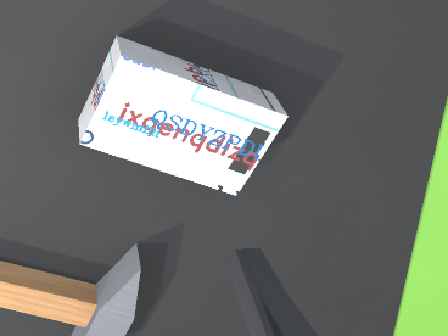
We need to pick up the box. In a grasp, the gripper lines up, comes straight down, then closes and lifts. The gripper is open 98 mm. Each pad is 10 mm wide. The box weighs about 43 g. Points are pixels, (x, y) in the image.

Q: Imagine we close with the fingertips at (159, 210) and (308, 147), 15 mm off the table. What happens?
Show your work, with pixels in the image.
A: Way in: clear.
The fingers overlap it by 15 mm from their tips.
They meet a corner or a slope.
That's too steep for friction to hold.
Answer: It slips out as the fingers close.
